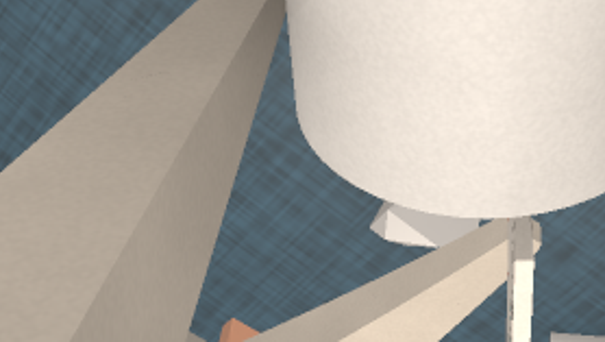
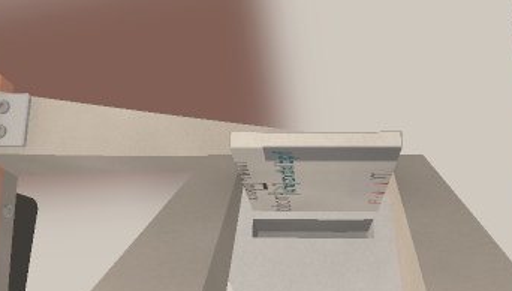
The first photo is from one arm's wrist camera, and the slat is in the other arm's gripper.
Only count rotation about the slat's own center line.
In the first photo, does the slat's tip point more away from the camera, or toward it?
toward
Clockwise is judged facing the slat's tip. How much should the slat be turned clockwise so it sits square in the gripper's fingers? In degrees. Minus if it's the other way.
0
